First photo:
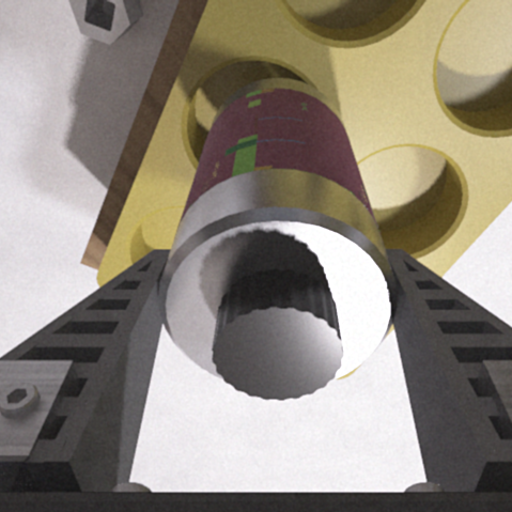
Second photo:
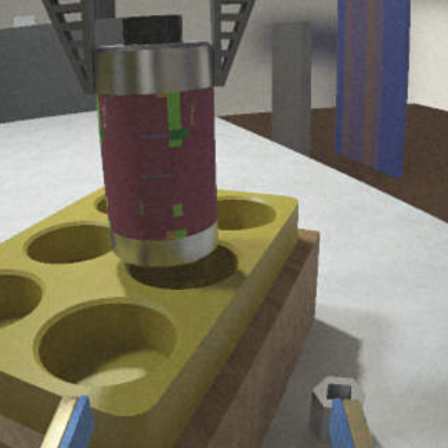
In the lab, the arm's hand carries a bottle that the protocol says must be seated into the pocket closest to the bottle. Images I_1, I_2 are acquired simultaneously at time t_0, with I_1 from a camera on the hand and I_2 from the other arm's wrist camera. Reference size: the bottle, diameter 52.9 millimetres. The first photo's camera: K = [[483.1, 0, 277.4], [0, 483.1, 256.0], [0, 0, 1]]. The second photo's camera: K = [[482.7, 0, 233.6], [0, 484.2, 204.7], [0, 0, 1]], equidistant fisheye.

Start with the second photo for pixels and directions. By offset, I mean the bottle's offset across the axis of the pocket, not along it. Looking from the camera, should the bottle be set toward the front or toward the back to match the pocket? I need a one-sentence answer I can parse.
It should be set toward the front.
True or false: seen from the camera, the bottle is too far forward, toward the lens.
False
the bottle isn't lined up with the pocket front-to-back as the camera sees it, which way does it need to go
forward, toward the camera
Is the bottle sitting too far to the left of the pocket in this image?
Yes
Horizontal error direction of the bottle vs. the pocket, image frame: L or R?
L
